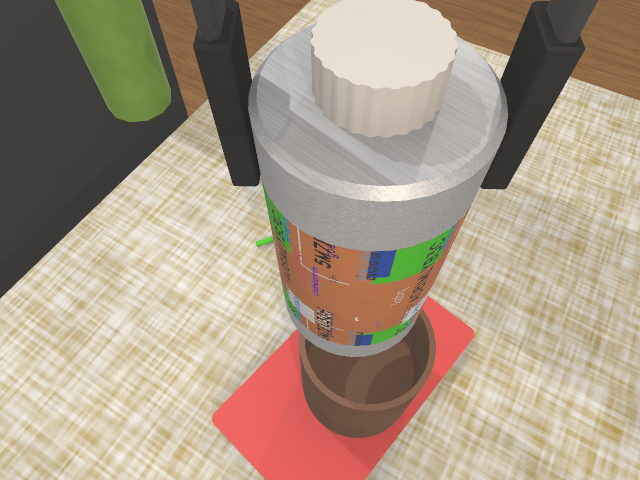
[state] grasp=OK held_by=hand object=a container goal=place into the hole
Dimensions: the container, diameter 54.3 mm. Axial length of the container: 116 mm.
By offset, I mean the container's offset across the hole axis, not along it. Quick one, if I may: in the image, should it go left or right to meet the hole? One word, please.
right

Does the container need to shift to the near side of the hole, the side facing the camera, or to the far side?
near

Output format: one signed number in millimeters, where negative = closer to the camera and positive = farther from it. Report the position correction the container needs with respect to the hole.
-6.6

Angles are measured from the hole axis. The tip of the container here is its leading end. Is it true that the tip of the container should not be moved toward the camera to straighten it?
No

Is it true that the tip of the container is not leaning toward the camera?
Yes

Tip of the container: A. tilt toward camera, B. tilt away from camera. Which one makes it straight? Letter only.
A
